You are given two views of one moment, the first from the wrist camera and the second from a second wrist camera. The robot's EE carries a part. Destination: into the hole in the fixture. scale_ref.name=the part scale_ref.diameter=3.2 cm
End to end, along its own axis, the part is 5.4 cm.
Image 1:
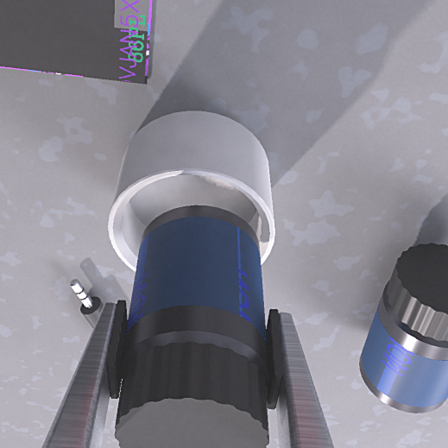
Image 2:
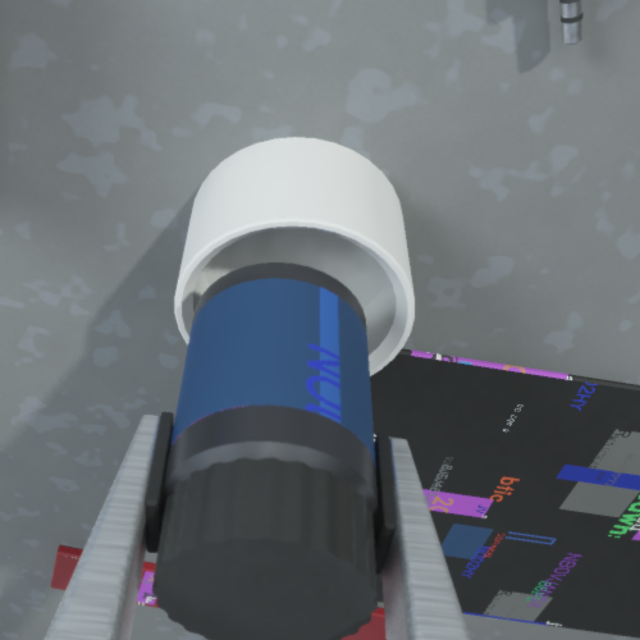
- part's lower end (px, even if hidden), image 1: [199, 245]
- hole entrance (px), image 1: [190, 235]
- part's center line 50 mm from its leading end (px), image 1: [192, 419]
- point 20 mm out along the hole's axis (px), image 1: [186, 292]
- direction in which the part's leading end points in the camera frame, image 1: [0.06, -0.64, 0.76]
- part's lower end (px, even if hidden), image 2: [279, 321]
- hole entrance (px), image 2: [293, 316]
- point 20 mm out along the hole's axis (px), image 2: [291, 396]
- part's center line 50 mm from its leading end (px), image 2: [265, 571]
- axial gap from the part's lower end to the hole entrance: 2.6 mm
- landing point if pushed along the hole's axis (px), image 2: [280, 311]
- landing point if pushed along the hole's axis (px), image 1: [200, 238]
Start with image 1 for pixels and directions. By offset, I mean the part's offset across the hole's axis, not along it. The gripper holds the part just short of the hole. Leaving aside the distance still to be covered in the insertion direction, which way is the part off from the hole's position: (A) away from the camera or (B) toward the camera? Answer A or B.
A
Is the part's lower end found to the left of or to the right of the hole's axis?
right
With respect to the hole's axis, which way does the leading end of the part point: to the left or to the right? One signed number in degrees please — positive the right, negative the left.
-0.3
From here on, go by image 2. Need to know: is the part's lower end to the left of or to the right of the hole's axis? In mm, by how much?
left, 2.5 mm
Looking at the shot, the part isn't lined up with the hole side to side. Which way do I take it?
Right
